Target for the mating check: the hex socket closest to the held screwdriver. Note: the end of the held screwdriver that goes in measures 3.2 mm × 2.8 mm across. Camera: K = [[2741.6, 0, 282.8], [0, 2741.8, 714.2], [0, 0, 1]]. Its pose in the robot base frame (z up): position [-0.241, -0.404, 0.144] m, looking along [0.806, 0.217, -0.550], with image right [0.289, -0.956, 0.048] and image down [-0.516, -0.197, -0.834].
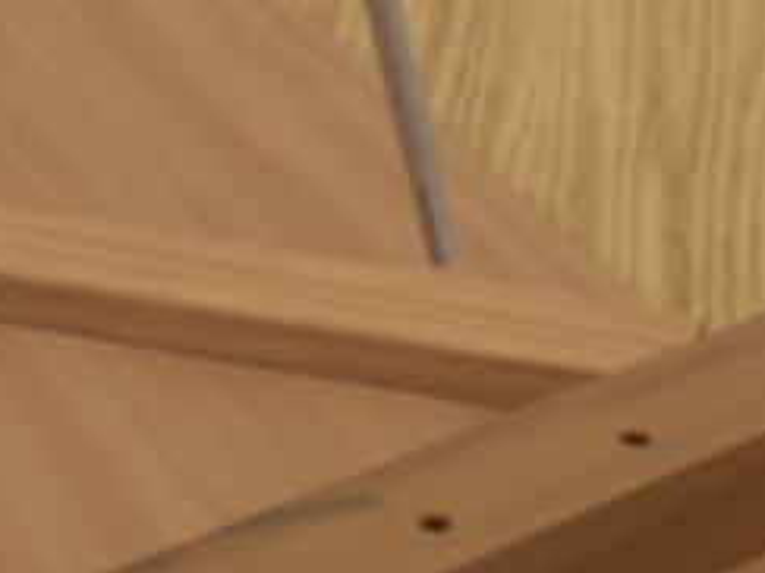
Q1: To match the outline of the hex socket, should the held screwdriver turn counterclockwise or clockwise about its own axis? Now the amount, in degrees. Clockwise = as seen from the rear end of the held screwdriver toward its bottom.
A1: Unclear from this view: probably between 14° clockwise and 28° counterclockwise. I'd look again from closer, or from another side.

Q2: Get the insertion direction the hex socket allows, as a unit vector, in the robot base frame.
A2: [0.00, 0.00, -1.00]

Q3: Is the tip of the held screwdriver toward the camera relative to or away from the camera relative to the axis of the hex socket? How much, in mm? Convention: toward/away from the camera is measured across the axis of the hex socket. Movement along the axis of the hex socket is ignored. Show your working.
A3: Bottom at (443, 258), hex socket at (436, 522)
Gap along the axis ≈ 26.3 mm
Pushed straight in, it lands at (422, 511)
Its miss has a component of 10.0 px away from the camera
Scale that way ≈ 5.08 px/mm
Offset = 10.0 / 5.08 = 2.0 mm
Answer: 2.0 mm away

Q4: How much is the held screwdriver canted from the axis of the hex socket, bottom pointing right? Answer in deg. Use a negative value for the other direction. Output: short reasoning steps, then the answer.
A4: Bottom at (443, 258)
20 mm back along its center line: (401, 78)
If it were straight, that would be at (462, 45)
The difference has a component of 57.5 px left
At about 11.61 px/mm, that's 57.5 / 11.61 = 5.0 mm
Its rear end leans asin(5.0 / 20) = 14° that way, so its bottom points right
Answer: 14

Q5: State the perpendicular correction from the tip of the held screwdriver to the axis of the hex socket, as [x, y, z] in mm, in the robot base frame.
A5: [-1.6, -1.8, 0.0]

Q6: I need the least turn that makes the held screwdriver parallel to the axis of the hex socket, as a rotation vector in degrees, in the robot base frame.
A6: [11, 19, 0]

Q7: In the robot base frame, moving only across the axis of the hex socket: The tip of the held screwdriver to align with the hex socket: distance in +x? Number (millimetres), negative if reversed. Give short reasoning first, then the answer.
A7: Move right ≈ 1.4 mm, along [0.21, -0.98, 0.00]
Move away from the camera ≈ -2.0 mm, along [0.98, 0.21, 0.00]
x: 1.4 × 0.21 + -2.0 × 0.98 = -1.7 mm
Answer: -1.7

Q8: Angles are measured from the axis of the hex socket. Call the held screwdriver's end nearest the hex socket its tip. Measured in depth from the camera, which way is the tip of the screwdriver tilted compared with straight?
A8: Away from the camera

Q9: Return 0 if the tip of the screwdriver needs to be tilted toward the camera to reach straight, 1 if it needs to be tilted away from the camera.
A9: 0

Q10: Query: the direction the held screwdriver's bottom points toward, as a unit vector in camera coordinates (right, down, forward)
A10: [0.23, 0.65, 0.73]

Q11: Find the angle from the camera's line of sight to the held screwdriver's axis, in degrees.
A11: 51

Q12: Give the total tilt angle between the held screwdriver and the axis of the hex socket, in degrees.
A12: 22
